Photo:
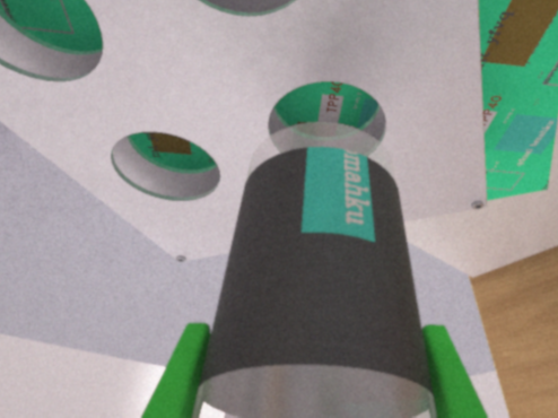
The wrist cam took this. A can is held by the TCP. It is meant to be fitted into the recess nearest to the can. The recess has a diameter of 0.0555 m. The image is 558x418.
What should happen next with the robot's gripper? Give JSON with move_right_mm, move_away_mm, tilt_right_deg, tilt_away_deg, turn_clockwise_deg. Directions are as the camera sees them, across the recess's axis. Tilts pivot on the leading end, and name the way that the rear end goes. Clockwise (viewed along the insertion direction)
{"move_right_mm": 2.3, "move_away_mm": 12.0, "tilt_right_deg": 1, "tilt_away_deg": 2, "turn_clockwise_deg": 0}
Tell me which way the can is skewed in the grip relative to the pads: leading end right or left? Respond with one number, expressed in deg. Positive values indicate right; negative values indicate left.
1
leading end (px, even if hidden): (321,174)
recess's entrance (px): (326,129)
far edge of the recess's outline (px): (327,168)
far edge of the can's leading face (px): (322,214)
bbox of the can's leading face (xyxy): [255, 123, 388, 214]
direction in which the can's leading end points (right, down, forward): [0.03, -0.68, 0.73]
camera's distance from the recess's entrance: 17.5 cm
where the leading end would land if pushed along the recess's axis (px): (321,110)
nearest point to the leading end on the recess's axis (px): (327,193)
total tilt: 3°
